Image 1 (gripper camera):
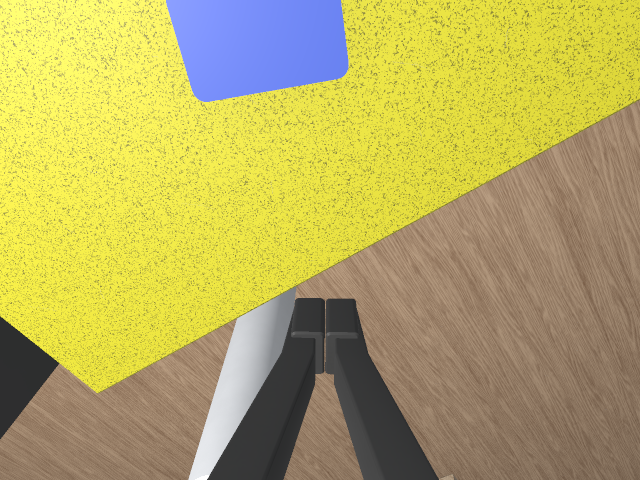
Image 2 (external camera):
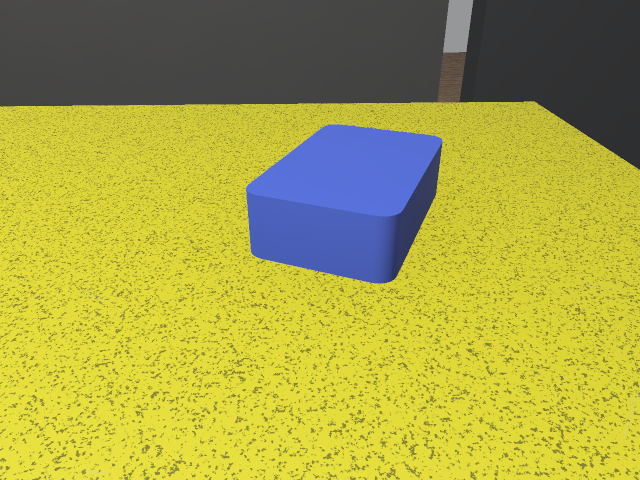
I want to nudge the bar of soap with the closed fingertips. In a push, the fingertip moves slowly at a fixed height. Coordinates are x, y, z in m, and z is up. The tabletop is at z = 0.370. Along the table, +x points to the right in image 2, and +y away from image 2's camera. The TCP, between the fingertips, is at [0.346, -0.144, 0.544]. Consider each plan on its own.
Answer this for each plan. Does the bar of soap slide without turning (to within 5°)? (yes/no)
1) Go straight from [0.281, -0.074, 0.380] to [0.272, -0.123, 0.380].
yes
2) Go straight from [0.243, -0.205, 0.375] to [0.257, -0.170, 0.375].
yes
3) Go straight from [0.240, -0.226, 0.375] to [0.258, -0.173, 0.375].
yes
